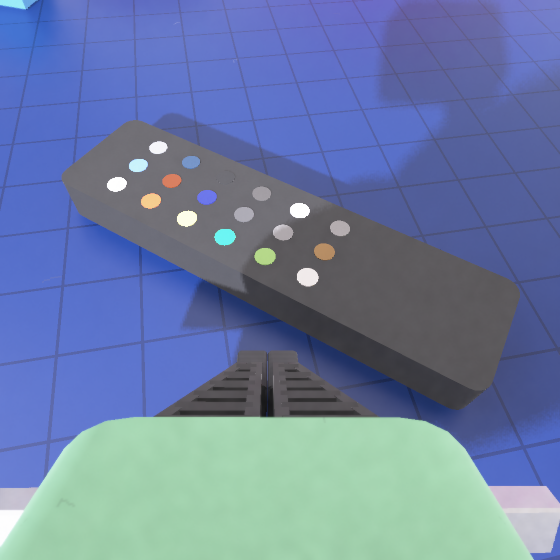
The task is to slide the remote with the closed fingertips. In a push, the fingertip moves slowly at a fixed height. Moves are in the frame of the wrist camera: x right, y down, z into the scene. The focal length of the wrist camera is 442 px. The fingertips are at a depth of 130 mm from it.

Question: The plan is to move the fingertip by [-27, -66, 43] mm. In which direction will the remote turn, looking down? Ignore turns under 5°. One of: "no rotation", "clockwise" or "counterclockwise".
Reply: clockwise
